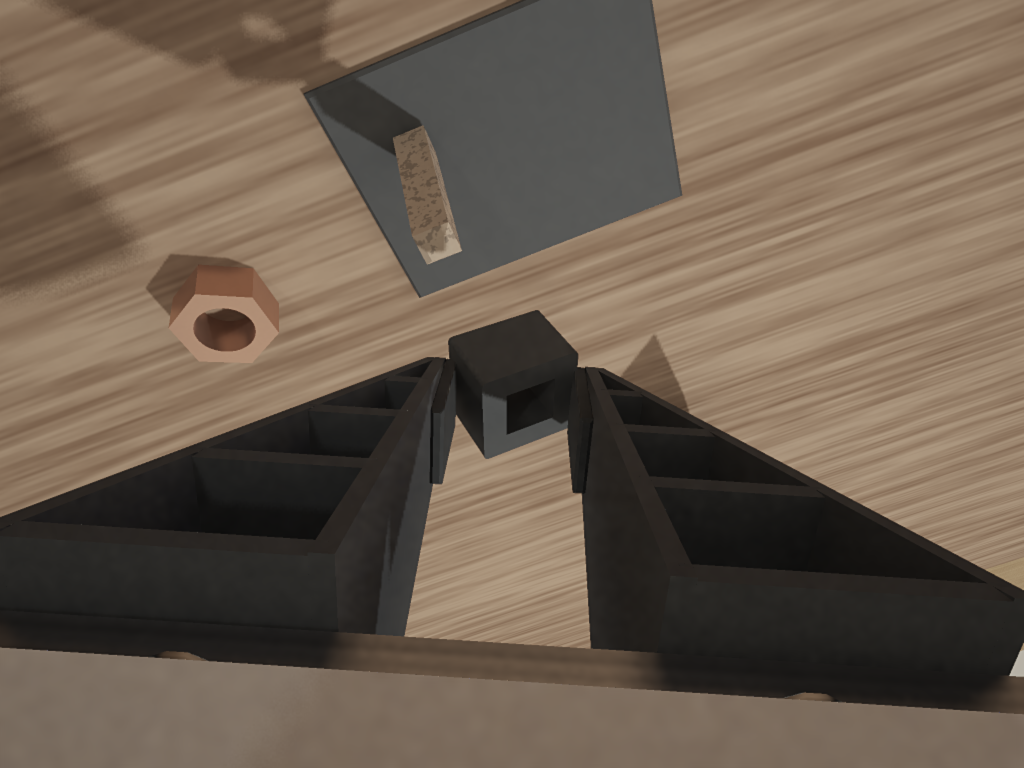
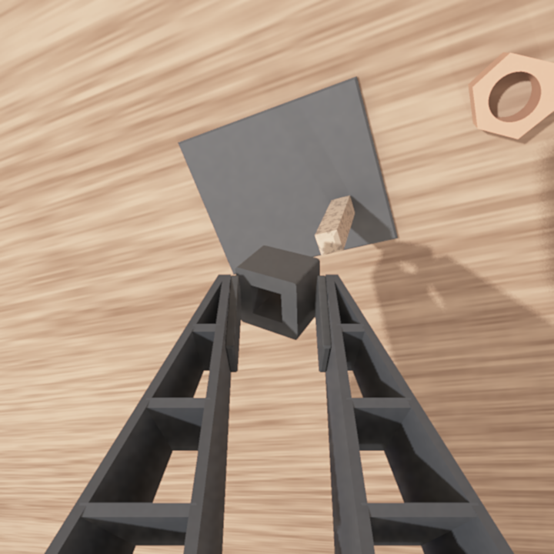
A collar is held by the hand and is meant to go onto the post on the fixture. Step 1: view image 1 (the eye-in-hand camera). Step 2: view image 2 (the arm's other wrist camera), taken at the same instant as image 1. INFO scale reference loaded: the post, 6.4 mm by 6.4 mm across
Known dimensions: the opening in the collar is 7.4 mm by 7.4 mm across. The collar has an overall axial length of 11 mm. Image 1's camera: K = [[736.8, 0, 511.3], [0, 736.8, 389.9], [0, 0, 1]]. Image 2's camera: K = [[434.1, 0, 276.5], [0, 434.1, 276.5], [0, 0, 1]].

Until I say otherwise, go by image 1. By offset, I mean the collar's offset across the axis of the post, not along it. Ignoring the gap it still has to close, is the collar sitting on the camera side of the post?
No
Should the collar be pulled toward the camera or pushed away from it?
pulled
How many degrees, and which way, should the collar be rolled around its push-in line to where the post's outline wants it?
19° counterclockwise.
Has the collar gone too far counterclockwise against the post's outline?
No
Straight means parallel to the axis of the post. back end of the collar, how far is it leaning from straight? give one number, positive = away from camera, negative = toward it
-2°
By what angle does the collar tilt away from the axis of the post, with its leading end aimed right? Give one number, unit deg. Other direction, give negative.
-16
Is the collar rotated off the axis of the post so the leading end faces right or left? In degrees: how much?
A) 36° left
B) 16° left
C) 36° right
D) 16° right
B
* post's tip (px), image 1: (438, 248)
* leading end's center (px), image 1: (494, 360)
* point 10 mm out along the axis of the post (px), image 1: (447, 286)
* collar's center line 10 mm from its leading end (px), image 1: (527, 402)
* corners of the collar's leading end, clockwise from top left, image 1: (446, 336), (538, 307), (536, 381), (452, 411)
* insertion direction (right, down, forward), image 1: [-0.20, -0.73, 0.65]
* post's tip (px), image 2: (328, 244)
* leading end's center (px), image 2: (291, 278)
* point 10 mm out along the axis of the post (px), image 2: (322, 259)
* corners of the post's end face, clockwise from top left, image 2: (319, 239), (333, 236), (337, 249), (323, 252)
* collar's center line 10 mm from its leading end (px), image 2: (268, 301)
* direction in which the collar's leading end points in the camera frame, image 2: [0.50, -0.48, 0.72]
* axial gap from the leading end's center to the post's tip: 25.4 mm
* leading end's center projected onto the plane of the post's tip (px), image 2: (312, 236)
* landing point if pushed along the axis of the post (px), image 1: (466, 255)
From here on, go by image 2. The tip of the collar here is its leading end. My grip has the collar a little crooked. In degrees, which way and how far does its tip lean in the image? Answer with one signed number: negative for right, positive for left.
-13°
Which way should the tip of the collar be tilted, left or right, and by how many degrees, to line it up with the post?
Left, 13 degrees
